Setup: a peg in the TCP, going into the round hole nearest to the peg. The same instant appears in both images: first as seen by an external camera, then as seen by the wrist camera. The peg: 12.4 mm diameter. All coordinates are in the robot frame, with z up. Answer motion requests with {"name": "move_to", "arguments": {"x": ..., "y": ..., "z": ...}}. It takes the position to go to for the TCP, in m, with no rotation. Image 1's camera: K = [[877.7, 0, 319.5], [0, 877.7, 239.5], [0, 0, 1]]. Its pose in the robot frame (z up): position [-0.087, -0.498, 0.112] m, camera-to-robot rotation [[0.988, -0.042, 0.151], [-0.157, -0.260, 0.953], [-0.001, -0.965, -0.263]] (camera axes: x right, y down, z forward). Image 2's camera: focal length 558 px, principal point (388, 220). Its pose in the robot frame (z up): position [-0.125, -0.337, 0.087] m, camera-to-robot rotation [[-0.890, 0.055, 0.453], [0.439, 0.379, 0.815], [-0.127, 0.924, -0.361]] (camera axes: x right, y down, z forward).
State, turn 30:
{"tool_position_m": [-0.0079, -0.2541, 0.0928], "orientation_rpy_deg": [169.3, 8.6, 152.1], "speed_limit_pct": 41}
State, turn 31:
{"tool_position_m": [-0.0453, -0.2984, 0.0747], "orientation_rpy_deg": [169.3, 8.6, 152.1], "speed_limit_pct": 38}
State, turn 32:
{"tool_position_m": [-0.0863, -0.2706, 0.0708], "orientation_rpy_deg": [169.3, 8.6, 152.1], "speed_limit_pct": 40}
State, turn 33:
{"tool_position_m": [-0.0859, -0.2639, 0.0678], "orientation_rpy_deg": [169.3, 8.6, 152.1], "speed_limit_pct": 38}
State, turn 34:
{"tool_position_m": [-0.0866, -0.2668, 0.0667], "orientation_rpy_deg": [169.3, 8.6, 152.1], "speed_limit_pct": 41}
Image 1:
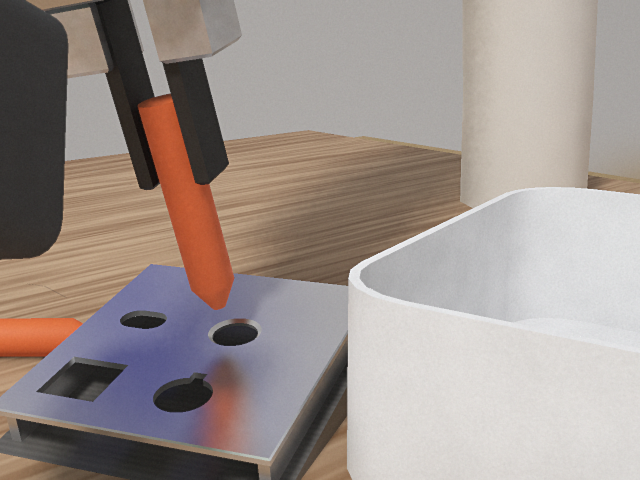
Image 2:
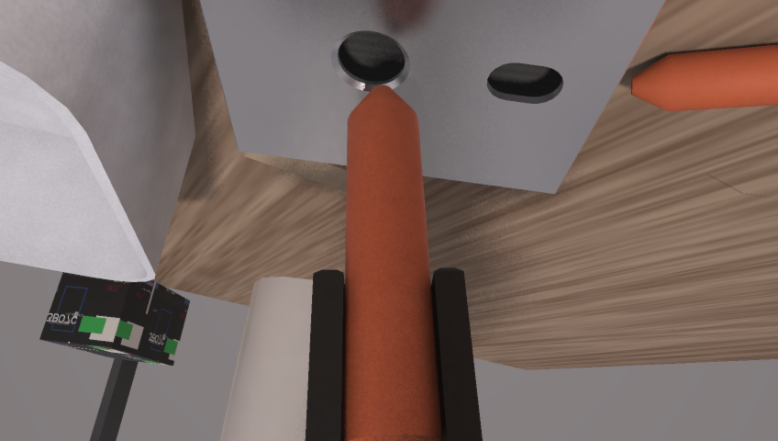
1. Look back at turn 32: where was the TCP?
[-0.0863, -0.2706, 0.0708]
